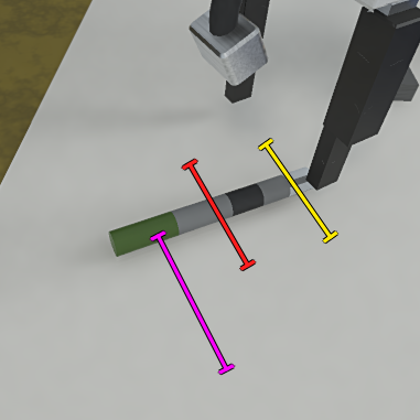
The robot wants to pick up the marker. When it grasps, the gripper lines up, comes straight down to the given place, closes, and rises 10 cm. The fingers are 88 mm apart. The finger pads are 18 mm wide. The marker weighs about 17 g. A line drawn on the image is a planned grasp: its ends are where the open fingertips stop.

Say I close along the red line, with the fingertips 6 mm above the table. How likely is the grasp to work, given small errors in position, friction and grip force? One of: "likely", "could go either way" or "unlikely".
likely
